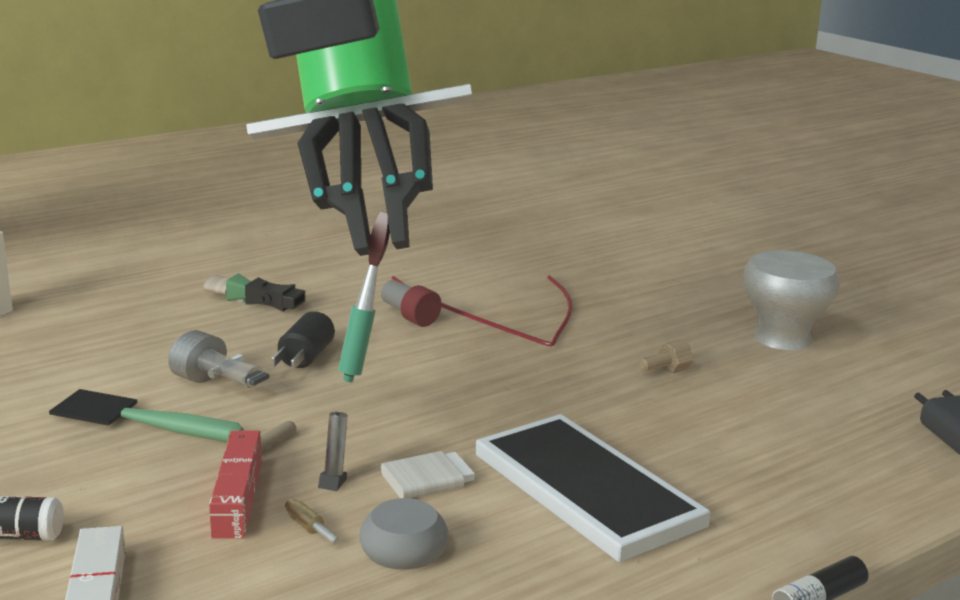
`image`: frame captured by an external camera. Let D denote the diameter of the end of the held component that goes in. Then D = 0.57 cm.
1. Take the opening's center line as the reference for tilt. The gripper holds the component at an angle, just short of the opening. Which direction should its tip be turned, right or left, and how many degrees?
Right, 7 degrees
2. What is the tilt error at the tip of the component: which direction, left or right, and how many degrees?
Left, 7°
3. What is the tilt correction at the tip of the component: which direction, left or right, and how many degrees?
Right, 7°
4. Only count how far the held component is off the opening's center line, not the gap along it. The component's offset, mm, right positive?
3 mm
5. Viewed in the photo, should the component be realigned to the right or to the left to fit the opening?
Left
